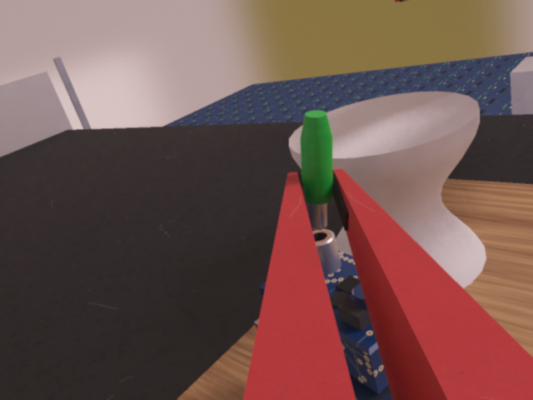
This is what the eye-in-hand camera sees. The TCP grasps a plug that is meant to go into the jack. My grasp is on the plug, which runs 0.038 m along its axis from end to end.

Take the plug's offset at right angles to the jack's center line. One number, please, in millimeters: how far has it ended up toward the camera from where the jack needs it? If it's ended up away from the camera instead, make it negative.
+4 mm

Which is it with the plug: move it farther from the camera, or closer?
Move it farther from the camera, 4 mm.

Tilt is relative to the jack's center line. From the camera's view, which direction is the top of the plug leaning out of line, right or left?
Right

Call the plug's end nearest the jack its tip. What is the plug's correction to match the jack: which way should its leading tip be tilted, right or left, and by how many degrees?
Right, 10.4 degrees

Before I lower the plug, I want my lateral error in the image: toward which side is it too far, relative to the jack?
The right.

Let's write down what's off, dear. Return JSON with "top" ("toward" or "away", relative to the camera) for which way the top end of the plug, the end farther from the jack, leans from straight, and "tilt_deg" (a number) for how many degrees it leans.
{"top": "toward", "tilt_deg": 5.1}

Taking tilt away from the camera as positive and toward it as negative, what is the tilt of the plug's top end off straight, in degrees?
-5.1°

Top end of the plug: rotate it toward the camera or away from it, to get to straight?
Away
